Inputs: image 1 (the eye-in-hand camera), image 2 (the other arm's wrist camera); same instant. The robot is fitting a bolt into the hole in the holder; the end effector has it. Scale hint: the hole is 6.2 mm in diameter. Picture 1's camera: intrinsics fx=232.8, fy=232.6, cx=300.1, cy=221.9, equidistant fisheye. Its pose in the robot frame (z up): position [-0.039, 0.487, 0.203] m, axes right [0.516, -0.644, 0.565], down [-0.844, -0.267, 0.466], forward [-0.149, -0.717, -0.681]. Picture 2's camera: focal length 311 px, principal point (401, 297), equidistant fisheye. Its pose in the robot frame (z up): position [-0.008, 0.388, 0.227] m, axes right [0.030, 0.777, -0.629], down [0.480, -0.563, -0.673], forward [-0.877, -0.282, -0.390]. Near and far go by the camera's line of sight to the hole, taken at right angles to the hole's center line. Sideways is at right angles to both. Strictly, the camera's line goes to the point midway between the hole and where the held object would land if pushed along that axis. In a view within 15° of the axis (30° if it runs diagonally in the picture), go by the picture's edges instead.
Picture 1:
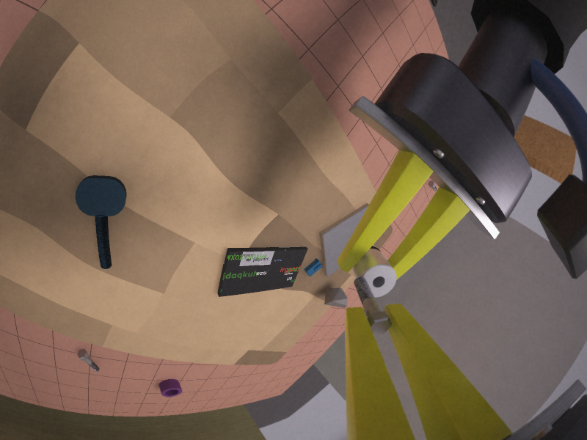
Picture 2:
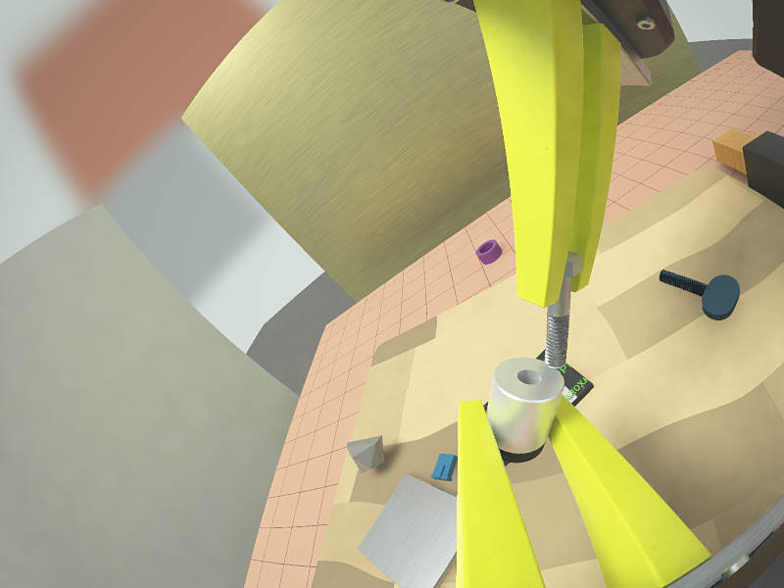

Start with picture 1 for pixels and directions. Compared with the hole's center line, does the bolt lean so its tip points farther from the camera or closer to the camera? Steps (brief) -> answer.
If it were straight, the bolt would be seen about 35° from end-on
It's seen about 43° from end-on
Its back end leans 43 - 35 = 8° farther from the camera, so its tip points closer to the camera
Answer: Closer
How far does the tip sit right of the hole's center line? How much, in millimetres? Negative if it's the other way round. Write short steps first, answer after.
Tip at (359, 280), hole at (378, 282)
Gap along the axis ≈ 0.5 mm
Pushed straight in, it lands at (359, 280)
Its miss has a component of 16.5 px left
Scale that way ≈ 2.15 px/mm
Offset = 16.5 / 2.15 = 7.7 mm
Answer: -7.7
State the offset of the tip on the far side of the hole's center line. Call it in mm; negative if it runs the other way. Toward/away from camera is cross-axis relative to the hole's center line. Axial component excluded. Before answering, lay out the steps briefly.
Picture 1: tip at (359, 280), hole at (378, 282)
Picture 2: tip at (555, 363), hole at (529, 377)
Let g be the gap along the axis, d the offset away from picture 1's camera, and s the offset to the right in picture 1
s ≈ -7.7 mm
In picture 1 it looks -4.8 mm out along the axis: 0.61 g + 0.79 d + 0.04 s = -4.8
In picture 2 it looks 4.8 mm out along the axis: 0.82 g - 0.58 s = 4.8
Solving: g = 0.4 mm, d = -6.0 mm
Answer: -6.0
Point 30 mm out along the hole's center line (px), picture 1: (401, 323)
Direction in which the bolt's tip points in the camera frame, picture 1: [-0.06, -0.41, 0.91]
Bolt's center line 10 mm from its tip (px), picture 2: (557, 328)
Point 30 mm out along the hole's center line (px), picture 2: (548, 257)
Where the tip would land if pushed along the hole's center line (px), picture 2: (554, 364)
